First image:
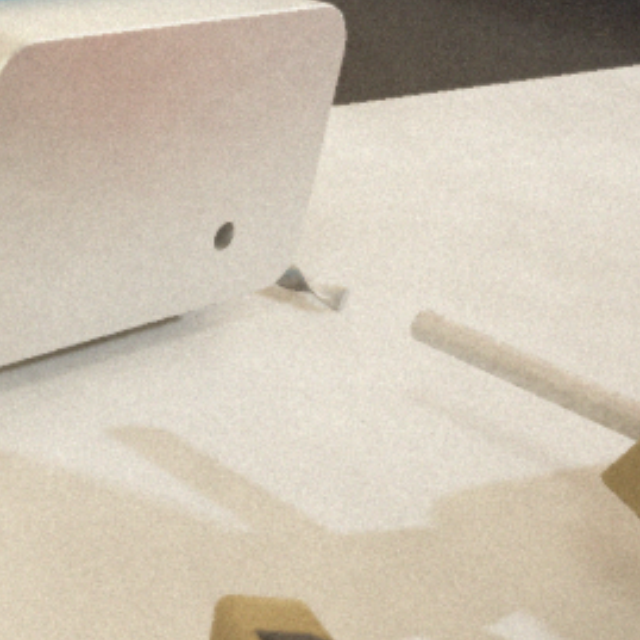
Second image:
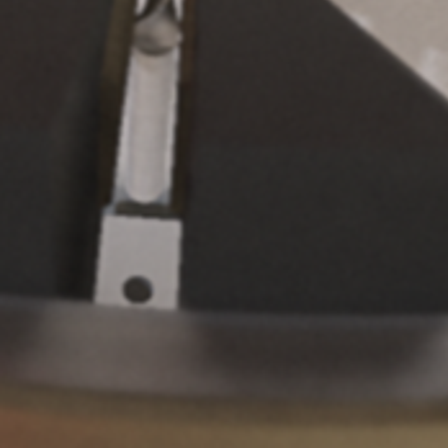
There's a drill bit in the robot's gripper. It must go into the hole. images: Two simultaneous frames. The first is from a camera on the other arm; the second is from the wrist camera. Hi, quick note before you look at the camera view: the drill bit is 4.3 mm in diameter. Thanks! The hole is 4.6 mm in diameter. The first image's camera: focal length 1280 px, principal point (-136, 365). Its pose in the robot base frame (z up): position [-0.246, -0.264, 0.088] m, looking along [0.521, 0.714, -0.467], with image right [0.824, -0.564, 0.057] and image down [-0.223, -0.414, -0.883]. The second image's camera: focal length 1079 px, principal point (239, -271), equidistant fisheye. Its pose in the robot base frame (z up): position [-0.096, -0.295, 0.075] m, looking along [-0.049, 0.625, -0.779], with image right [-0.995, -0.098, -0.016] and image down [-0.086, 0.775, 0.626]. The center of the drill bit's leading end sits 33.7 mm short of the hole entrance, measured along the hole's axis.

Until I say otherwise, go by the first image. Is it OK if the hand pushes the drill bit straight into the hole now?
Yes. It's lined up and straight, so push it straight in.
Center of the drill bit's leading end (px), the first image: (418, 323)
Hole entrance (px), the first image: (224, 236)
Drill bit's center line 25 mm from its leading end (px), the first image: (602, 405)
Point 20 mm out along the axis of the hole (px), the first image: (333, 285)
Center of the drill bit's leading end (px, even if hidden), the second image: (144, 187)
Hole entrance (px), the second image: (137, 289)
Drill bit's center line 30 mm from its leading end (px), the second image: (153, 43)
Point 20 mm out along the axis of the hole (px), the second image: (141, 233)
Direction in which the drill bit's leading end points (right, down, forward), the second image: [-0.10, 0.77, 0.62]
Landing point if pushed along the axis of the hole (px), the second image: (138, 290)
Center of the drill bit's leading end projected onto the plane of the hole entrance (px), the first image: (224, 235)
